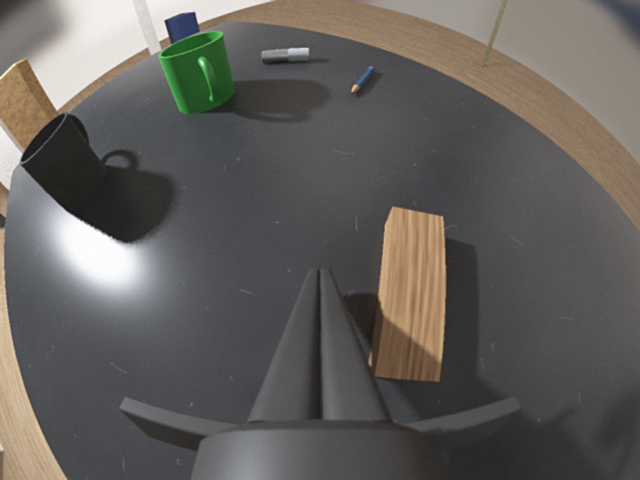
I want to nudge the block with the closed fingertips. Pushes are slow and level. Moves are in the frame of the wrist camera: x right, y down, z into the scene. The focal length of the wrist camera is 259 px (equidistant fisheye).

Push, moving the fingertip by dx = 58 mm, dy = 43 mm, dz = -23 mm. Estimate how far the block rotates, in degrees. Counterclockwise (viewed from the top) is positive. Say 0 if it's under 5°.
33

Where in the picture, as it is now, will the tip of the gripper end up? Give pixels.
(423, 353)

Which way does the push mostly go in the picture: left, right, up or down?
right
